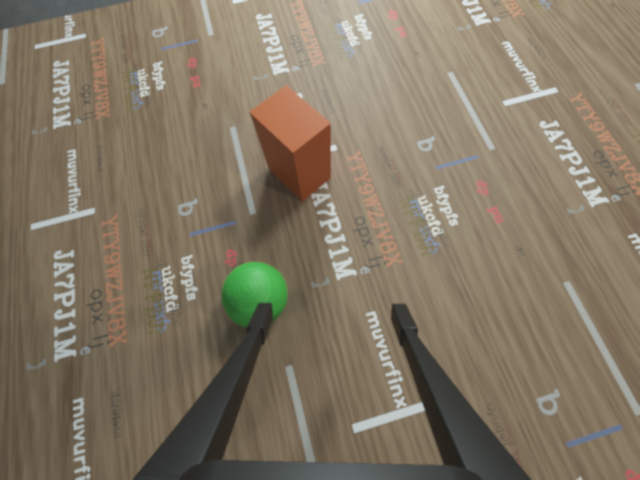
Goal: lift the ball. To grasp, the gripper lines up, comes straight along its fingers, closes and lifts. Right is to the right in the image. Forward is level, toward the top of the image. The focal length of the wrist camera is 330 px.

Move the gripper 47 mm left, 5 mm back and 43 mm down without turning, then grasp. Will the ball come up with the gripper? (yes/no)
no

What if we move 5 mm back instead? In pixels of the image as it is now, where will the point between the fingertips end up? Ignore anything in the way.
(331, 320)

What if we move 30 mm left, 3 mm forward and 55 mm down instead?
(288, 318)
